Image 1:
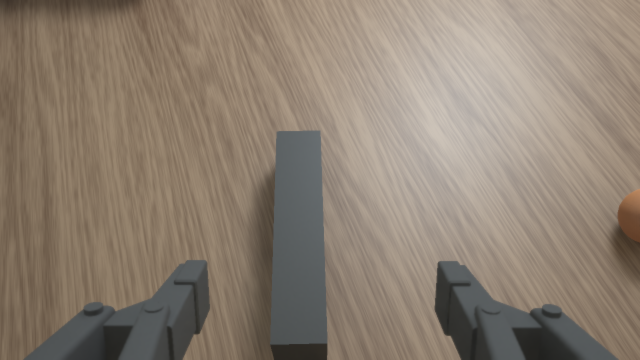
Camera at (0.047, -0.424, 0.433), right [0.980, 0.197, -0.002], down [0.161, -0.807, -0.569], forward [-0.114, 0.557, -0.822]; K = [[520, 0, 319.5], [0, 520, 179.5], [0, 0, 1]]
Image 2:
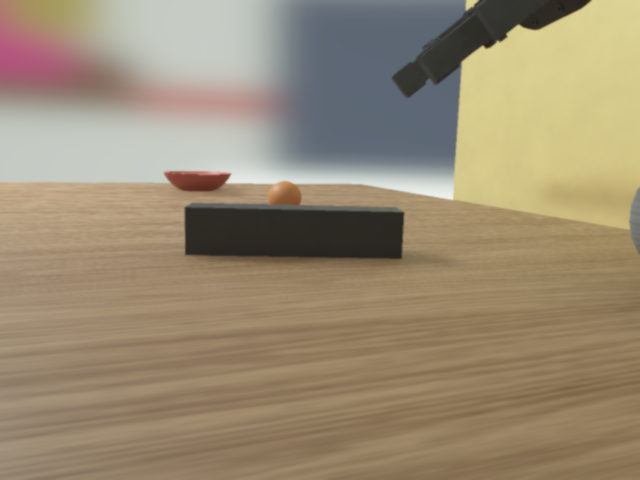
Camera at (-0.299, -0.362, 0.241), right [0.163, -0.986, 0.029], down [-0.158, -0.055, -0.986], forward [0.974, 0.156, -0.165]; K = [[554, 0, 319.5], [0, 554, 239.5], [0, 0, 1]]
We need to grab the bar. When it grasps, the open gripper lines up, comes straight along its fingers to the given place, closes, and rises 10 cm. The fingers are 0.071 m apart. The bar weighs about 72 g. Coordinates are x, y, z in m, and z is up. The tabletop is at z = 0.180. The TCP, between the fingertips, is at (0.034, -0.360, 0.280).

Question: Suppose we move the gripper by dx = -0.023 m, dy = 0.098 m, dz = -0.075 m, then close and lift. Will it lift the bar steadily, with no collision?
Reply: Yes.
